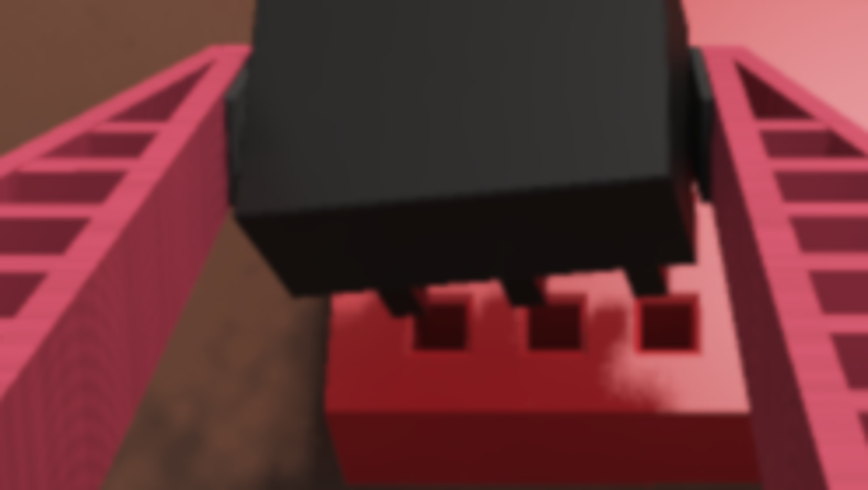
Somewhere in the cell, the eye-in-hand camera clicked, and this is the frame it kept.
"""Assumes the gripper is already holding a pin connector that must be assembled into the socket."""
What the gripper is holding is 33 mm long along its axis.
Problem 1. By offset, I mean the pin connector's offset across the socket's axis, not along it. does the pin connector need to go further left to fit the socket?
no
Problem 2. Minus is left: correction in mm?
2.3 mm
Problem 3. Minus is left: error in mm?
-2.3 mm
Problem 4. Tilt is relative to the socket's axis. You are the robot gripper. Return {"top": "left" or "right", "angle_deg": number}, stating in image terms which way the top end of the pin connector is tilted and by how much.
{"top": "left", "angle_deg": 10.7}
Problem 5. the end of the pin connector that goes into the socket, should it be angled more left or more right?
left
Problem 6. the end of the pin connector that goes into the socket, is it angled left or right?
right
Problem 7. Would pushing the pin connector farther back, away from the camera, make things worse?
No
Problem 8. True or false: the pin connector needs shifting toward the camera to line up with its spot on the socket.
False
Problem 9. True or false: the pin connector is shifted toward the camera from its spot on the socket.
True
